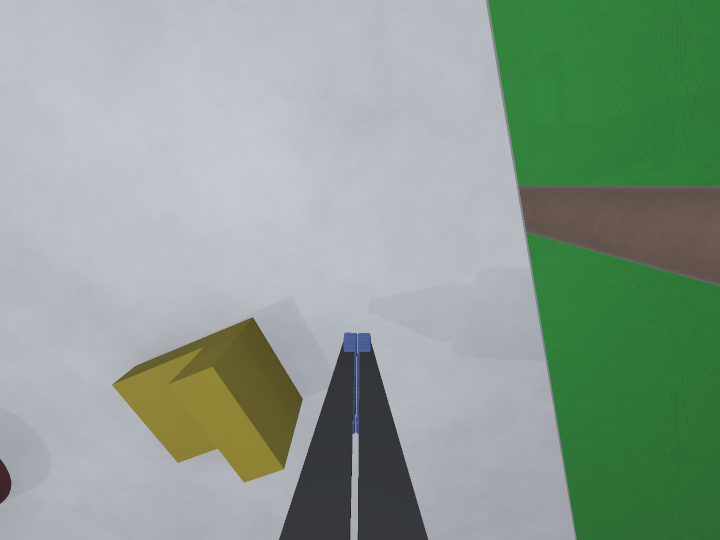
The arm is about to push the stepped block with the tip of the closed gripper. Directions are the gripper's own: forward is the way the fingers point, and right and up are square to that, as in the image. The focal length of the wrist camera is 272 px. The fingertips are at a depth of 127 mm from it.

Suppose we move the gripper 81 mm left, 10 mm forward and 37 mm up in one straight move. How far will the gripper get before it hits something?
All the way

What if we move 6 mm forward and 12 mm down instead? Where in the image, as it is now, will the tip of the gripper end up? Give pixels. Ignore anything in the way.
[357, 345]

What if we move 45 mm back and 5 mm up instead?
[355, 438]

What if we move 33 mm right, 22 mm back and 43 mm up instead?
[463, 301]
